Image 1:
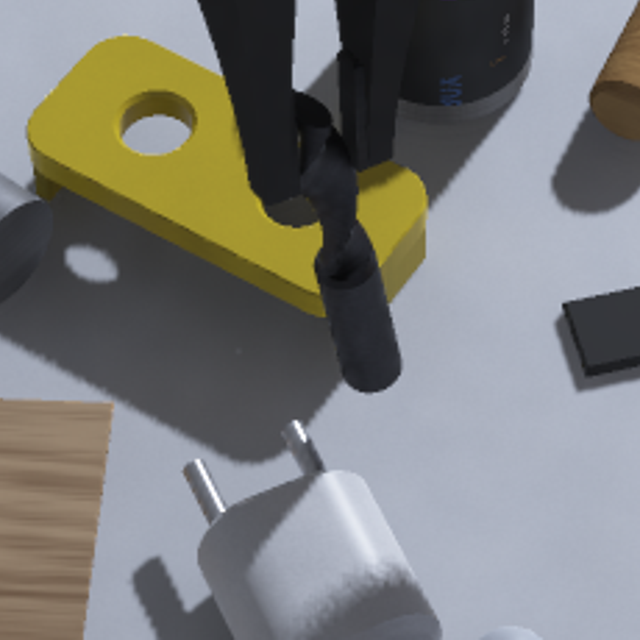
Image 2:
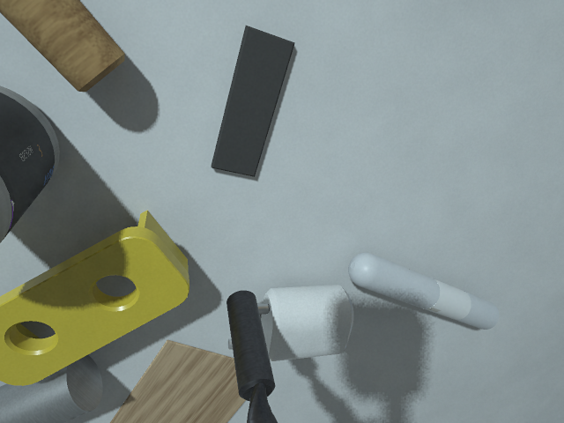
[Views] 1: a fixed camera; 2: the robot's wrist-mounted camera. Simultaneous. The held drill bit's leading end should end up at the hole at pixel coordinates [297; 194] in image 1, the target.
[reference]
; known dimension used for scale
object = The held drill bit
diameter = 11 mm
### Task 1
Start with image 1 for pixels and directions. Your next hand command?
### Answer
Swing the held drill bit's back end 6.7° to the right and 3.0° away from the viewer, pivoting on its leading end. Move the held drill bit 12.3 mm to the left and 41.7 mm away from the viewer. Then guide it straight in.
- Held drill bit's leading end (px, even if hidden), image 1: (372, 369)
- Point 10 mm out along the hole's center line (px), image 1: (295, 161)
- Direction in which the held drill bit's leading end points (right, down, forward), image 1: [0.08, 0.60, 0.79]
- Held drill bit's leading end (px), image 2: (240, 298)
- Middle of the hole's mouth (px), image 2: (114, 293)
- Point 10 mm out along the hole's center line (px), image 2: (109, 314)
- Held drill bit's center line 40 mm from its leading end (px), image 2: (259, 405)
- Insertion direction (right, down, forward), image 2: [-0.24, -0.46, 0.85]
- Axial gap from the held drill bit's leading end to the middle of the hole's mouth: 1.9 mm
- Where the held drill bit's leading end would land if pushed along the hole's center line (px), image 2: (240, 295)
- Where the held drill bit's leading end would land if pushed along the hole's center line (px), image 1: (373, 376)
